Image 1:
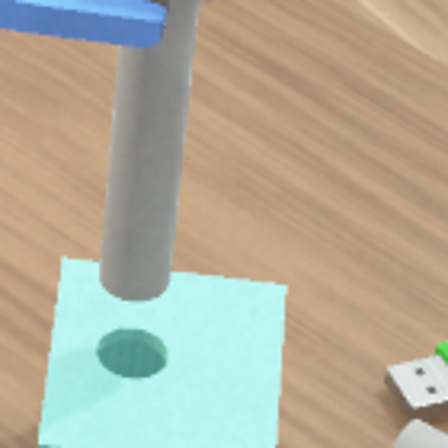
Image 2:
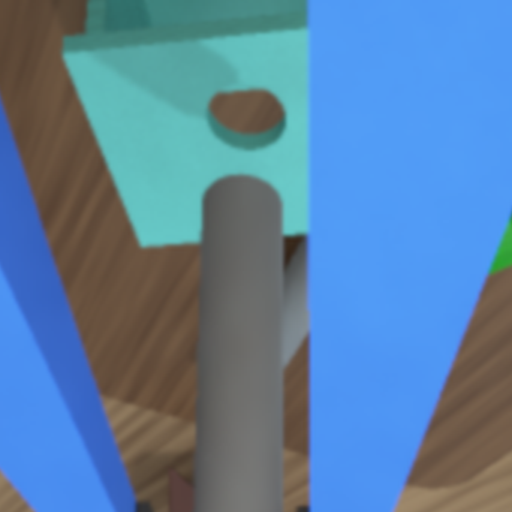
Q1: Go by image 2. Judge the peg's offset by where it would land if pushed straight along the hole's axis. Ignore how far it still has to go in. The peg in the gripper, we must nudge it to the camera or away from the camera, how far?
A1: Away from the camera, 1.5 mm.
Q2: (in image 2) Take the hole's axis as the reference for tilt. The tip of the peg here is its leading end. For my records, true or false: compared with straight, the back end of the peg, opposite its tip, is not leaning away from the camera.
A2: True
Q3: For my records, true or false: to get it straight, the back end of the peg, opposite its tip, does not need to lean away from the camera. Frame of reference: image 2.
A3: False
